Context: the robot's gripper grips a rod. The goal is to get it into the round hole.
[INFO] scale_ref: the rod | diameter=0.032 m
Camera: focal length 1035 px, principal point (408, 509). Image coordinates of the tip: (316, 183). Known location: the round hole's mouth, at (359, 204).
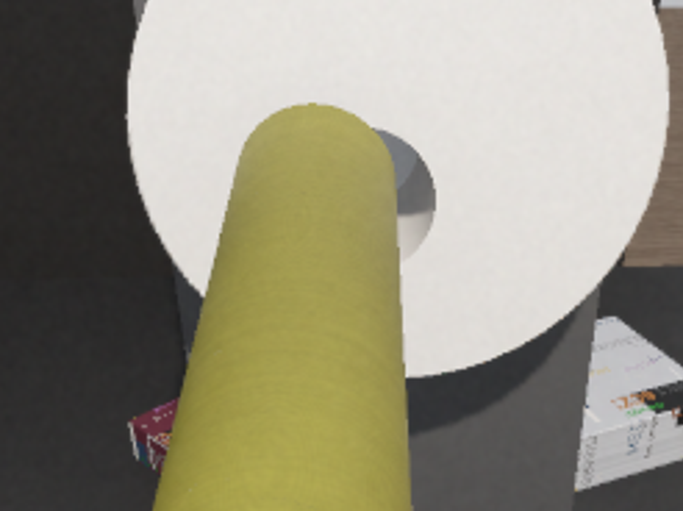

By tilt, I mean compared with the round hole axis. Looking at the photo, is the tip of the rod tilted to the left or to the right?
To the right.
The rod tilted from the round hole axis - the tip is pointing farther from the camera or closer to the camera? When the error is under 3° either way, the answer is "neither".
neither
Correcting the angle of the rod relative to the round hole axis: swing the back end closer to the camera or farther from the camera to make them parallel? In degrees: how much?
closer, 2°
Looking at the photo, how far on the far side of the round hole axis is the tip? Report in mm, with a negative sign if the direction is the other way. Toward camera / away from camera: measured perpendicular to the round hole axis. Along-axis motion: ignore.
-7.2
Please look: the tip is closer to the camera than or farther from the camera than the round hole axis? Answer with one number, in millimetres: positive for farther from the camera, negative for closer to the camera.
-7.2
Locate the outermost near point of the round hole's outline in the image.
(356, 126)
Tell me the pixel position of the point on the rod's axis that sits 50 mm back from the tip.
(304, 309)
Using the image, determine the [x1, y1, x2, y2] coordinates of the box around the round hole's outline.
[282, 126, 435, 275]
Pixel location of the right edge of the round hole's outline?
(435, 201)
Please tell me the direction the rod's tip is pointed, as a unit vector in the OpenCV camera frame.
[-0.03, -0.65, 0.76]
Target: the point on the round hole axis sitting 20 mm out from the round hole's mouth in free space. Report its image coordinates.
(363, 243)
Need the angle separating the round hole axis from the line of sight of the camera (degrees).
22°
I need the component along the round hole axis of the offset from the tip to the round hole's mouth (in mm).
6.5 mm
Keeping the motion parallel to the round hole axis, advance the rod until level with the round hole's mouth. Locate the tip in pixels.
(316, 172)
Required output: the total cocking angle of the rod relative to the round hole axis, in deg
3°
